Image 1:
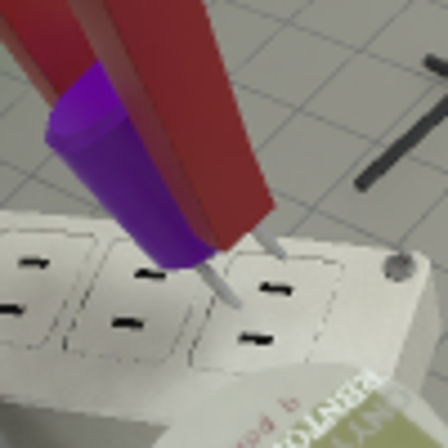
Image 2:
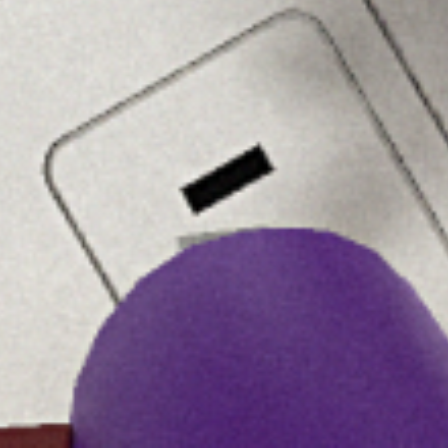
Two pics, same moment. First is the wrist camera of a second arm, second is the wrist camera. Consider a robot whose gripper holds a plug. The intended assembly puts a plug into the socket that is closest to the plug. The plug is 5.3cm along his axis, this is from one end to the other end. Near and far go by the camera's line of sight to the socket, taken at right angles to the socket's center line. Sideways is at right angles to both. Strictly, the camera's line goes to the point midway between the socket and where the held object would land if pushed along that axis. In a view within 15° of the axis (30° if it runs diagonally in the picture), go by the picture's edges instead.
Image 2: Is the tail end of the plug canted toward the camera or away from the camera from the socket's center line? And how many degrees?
16 degrees toward
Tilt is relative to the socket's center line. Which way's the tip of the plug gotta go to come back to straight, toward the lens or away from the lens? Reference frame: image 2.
Toward
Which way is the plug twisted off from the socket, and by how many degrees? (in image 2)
Clockwise, 29°
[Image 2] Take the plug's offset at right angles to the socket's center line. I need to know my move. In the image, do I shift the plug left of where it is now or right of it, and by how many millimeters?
Right of it, 1.2 mm
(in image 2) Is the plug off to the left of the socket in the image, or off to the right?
It's off to the left.
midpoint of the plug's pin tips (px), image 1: (256, 279)
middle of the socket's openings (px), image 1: (266, 313)
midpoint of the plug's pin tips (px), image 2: (224, 340)
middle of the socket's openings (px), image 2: (269, 252)
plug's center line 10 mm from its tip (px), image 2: (243, 400)
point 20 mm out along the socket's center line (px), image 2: (220, 420)
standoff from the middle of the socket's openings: 11.8 mm
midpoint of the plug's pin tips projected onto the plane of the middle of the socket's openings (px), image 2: (253, 250)
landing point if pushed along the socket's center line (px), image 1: (269, 317)
